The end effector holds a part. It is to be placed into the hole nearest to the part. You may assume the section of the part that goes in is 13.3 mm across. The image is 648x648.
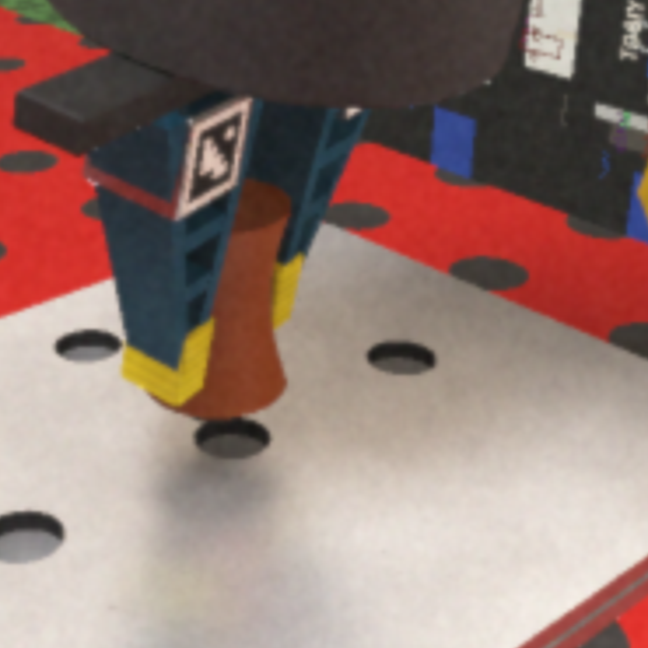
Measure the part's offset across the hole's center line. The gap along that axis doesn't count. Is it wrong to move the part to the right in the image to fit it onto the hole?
No
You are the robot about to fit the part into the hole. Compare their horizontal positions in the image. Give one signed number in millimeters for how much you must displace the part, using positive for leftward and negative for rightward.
-3 mm
